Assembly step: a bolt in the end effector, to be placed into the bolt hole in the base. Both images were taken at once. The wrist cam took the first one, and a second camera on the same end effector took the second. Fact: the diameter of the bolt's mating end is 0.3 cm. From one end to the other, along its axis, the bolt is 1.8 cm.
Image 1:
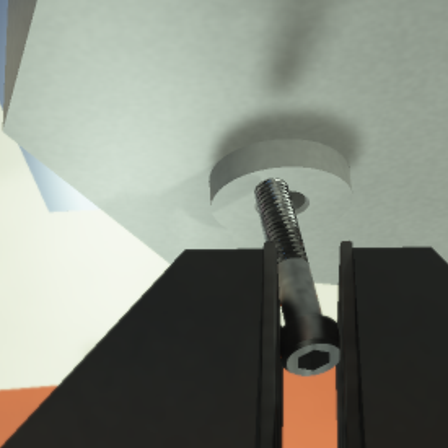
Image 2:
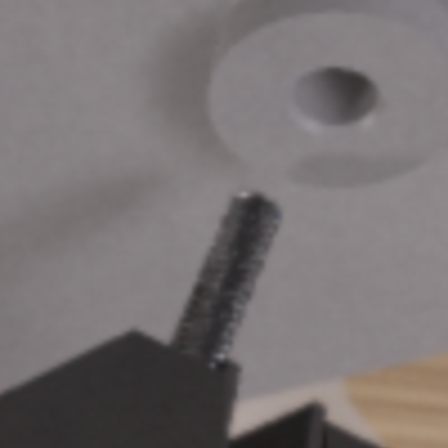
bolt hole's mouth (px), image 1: (282, 204)
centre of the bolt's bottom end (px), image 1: (271, 189)
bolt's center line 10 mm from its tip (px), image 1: (293, 280)
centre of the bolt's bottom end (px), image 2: (257, 206)
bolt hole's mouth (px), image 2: (335, 102)
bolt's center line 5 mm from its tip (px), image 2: (218, 300)
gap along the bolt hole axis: 2.0 mm
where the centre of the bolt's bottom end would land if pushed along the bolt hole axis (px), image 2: (262, 171)
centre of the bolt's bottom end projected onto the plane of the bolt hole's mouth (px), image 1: (269, 169)
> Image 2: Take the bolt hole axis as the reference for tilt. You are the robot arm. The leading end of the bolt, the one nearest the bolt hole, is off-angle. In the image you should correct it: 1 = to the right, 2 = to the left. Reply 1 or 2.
2
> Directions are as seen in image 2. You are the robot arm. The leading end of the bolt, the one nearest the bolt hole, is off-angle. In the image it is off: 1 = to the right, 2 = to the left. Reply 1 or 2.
1
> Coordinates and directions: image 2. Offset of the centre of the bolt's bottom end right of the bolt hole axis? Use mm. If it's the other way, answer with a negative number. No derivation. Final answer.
-3.3
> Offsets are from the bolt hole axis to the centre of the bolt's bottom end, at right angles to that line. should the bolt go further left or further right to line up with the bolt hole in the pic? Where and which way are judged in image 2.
further right
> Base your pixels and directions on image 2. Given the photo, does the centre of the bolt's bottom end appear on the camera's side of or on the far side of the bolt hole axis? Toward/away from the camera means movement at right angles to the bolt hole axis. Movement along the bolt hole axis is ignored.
far side
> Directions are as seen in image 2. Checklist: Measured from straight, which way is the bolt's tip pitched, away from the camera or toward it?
The tip is pitched 8° toward the camera.
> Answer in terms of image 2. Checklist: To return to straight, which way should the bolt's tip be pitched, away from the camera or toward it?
The tip should be pitched 8° away from the camera.
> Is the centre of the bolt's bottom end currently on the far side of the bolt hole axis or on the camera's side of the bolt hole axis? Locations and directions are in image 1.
camera's side
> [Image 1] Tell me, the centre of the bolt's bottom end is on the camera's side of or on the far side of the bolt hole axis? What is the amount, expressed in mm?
6.4 mm to the camera's side
